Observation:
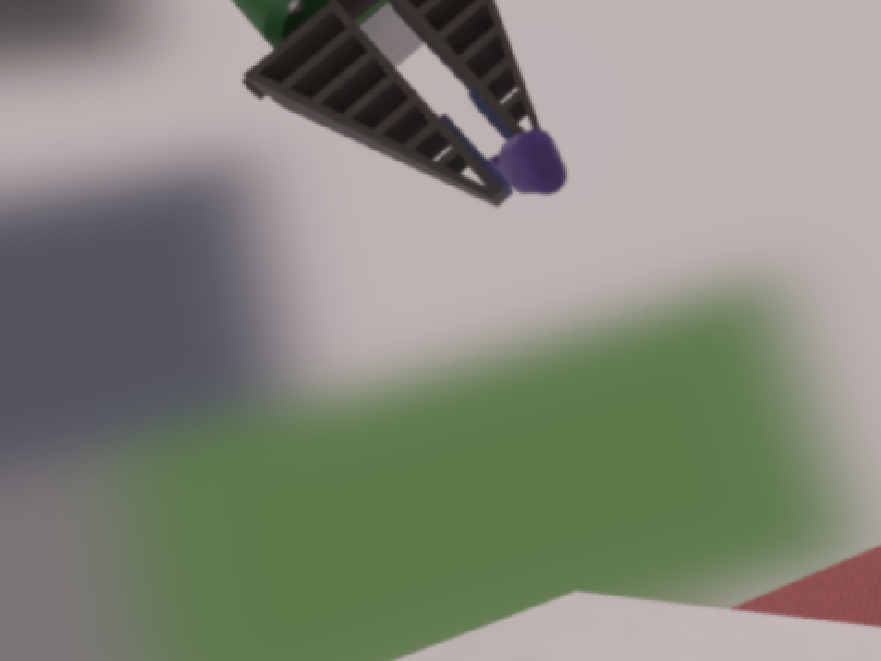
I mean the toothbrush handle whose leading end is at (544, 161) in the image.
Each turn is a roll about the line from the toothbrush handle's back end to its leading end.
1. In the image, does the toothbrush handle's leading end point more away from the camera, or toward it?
toward

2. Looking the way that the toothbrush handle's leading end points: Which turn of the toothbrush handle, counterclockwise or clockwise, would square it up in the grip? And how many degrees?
clockwise, 17°

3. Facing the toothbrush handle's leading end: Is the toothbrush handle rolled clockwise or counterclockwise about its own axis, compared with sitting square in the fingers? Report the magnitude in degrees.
clockwise, 17°

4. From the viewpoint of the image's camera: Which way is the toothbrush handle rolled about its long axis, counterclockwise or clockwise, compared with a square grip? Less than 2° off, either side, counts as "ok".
clockwise
